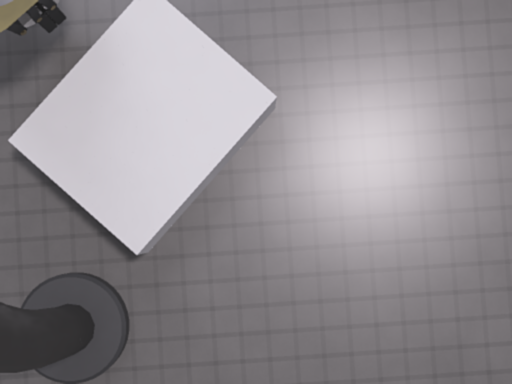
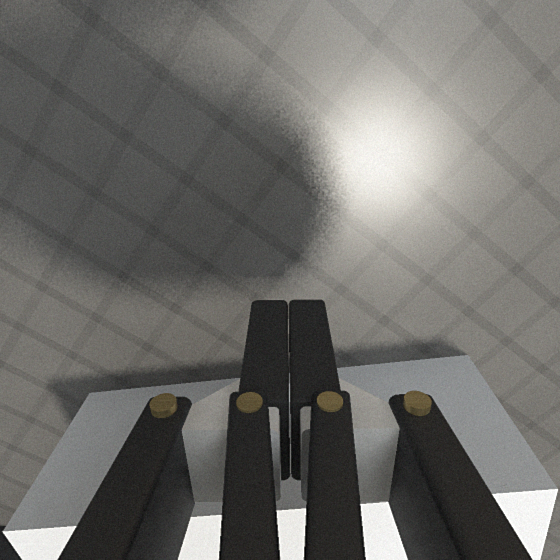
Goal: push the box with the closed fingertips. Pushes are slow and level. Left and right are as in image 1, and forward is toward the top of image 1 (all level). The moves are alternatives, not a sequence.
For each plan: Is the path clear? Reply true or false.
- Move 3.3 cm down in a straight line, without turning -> true
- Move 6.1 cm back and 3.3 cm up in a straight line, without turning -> true
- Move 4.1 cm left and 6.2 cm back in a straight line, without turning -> true
